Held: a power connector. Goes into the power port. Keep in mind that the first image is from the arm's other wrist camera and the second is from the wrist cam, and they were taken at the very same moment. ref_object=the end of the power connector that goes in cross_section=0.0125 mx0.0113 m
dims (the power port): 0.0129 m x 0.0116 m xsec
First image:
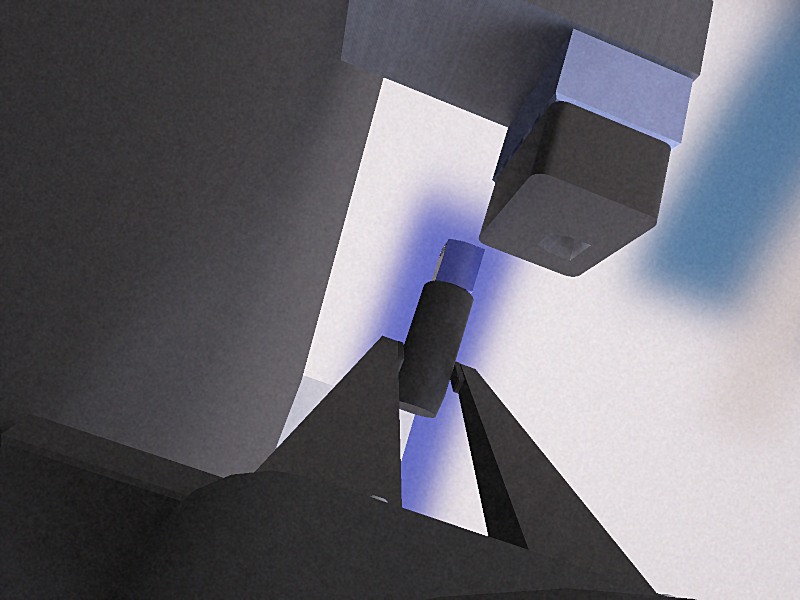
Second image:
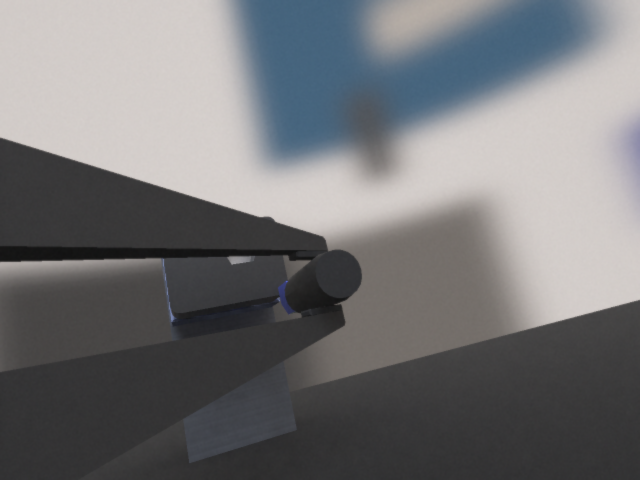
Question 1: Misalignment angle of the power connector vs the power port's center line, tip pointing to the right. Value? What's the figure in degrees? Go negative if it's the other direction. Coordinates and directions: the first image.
0

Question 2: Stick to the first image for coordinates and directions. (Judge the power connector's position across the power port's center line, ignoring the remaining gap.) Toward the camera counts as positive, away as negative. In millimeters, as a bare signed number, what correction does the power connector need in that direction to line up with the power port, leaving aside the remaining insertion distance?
10.9

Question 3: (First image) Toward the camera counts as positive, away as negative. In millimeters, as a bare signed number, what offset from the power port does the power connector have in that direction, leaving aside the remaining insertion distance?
-10.9

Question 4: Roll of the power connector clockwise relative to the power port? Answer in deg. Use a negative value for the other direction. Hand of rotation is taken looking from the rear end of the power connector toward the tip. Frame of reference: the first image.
-1
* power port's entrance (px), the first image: [561, 246]
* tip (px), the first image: [462, 249]
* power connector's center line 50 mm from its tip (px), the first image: [414, 402]
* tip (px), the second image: [295, 298]
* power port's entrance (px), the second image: [240, 249]
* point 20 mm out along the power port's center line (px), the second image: [247, 235]
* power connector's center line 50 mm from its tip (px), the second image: [336, 274]
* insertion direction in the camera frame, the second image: [-0.30, 0.28, 0.91]
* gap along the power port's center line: 4.1 mm
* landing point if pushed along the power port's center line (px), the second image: [293, 299]
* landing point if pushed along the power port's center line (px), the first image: [465, 238]

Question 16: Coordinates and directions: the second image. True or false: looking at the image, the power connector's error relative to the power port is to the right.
True

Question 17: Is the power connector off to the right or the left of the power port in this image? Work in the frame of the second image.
The right
